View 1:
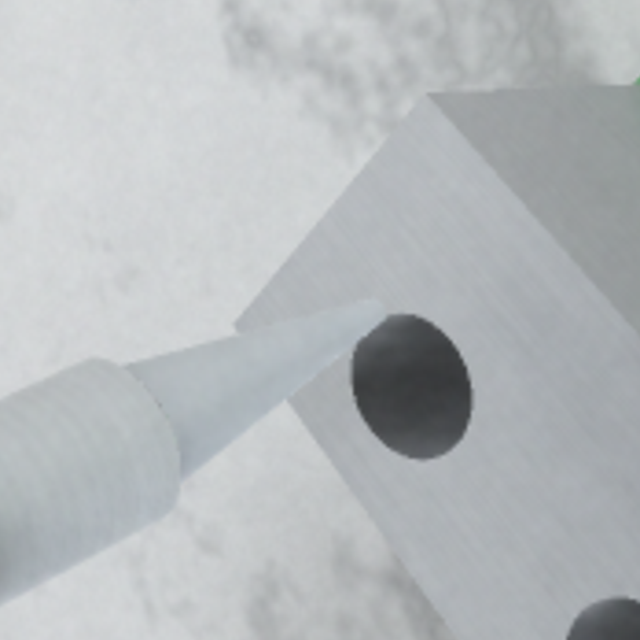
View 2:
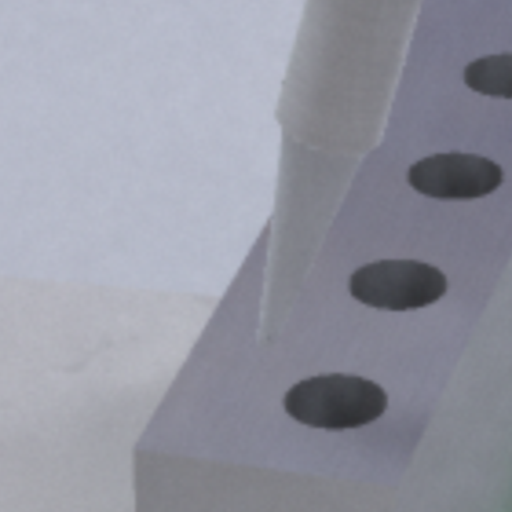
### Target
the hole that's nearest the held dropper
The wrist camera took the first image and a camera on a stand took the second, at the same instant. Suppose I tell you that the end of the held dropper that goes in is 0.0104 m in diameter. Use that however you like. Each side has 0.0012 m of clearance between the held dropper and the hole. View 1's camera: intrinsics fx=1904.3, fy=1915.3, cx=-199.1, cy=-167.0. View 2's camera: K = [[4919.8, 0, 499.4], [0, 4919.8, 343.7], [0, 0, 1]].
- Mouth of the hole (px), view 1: (409, 386)
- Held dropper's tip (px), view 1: (376, 310)
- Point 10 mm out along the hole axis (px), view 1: (340, 399)
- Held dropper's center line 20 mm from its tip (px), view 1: (213, 392)
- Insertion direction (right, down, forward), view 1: [0.79, 0.06, 0.61]
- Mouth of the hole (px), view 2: (335, 401)
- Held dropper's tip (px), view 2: (265, 345)
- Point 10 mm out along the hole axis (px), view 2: (334, 330)
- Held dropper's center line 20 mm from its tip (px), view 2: (306, 201)
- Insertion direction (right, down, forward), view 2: [-0.01, 0.85, 0.52]
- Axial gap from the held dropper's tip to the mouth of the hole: 8.7 mm
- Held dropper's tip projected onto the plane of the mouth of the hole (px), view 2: (266, 406)
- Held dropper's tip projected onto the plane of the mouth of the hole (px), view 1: (436, 300)
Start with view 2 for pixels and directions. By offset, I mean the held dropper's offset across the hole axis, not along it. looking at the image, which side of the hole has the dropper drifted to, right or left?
left
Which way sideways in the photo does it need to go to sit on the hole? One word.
right
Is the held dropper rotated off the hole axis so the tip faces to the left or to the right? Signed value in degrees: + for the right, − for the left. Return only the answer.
-15.0
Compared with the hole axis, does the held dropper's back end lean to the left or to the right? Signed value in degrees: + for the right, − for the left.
15.0
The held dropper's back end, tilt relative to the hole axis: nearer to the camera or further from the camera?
Further
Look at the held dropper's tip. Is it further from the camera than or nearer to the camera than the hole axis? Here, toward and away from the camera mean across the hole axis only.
Nearer
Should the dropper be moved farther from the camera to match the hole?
Yes
